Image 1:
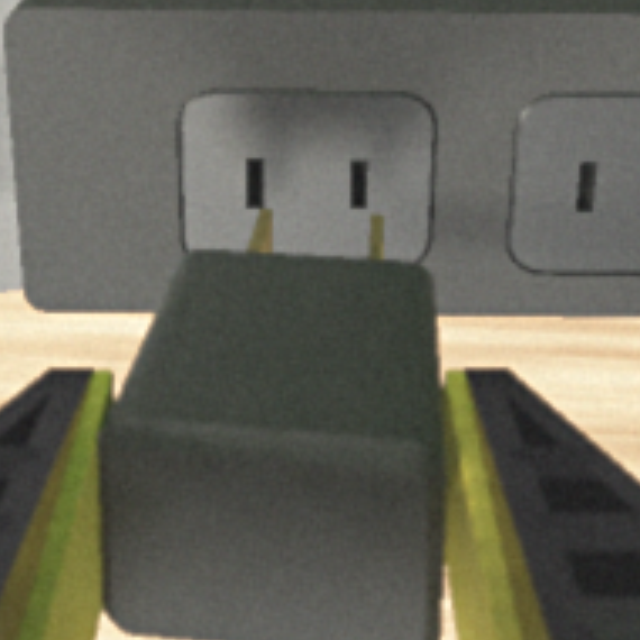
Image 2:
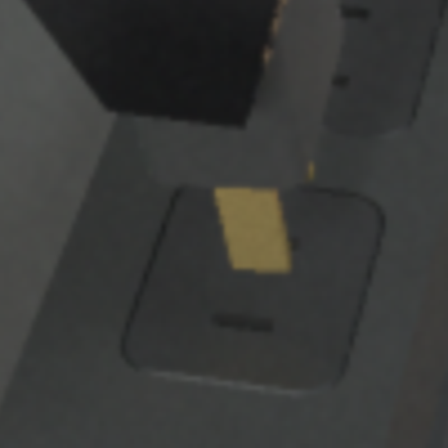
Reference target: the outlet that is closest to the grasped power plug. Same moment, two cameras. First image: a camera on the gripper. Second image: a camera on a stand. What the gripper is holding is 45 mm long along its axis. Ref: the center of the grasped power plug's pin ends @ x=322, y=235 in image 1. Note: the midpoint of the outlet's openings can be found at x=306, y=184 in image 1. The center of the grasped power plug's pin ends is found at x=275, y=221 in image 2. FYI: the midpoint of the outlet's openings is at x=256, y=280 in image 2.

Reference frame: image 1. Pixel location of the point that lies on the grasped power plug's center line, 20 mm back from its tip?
x=303, y=340
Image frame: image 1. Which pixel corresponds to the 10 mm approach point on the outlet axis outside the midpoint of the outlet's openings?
x=307, y=233
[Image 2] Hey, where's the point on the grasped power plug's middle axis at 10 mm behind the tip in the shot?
x=261, y=161
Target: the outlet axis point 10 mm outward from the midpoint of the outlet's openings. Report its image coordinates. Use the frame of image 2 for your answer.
x=255, y=215
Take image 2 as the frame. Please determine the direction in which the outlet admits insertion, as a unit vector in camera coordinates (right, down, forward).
[-0.05, 0.85, 0.53]
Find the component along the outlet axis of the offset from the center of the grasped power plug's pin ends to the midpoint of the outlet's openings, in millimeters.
8
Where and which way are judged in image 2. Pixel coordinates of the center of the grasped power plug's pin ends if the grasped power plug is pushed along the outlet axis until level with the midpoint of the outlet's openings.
x=275, y=271
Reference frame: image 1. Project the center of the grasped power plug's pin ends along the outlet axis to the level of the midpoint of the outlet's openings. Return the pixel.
x=320, y=197
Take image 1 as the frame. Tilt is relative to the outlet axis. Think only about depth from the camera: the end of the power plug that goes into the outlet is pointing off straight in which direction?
Away from the camera
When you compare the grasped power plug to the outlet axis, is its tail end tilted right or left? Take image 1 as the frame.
left
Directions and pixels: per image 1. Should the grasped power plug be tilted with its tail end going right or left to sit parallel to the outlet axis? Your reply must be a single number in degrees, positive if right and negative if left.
6.0
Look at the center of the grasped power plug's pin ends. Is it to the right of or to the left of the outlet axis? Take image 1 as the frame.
right
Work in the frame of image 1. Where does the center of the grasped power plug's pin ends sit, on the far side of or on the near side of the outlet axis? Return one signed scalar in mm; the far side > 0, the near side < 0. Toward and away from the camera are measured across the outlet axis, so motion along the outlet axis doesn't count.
2
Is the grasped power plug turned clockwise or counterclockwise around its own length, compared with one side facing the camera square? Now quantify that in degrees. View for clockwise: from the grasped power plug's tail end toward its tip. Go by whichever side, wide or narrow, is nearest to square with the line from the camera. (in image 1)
8.9 degrees counterclockwise
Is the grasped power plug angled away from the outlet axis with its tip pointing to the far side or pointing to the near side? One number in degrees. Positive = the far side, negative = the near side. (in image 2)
4.5
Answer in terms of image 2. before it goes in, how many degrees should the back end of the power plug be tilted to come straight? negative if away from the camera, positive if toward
-4.5°
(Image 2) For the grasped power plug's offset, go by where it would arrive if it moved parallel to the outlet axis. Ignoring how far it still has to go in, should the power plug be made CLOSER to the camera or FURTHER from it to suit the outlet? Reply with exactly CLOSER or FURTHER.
CLOSER
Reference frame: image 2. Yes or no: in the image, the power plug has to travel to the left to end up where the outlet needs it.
Yes
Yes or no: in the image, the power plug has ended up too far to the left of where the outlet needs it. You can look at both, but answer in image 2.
No
